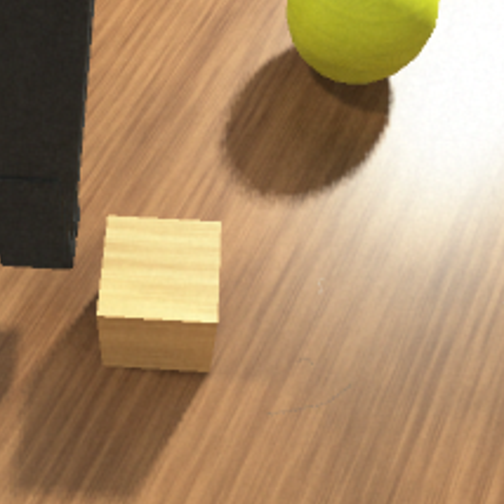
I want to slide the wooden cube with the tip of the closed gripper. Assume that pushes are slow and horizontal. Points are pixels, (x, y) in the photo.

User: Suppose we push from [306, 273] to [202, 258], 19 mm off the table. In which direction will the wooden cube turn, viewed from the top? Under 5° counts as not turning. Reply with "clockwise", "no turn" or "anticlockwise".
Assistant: anticlockwise
